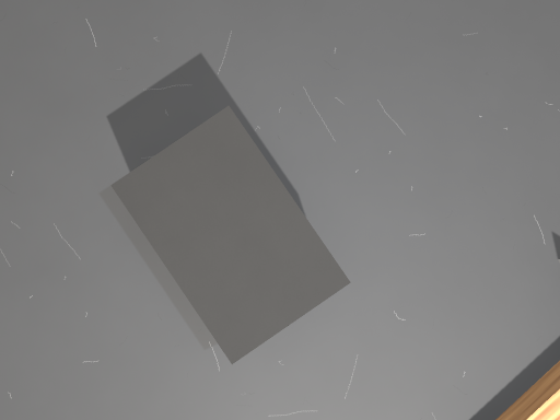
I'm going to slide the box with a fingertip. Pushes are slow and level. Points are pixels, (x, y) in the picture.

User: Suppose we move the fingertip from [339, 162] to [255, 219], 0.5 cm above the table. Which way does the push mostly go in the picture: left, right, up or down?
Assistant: left

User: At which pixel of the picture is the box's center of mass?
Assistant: [231, 234]

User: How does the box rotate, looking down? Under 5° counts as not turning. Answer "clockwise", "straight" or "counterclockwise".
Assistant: straight
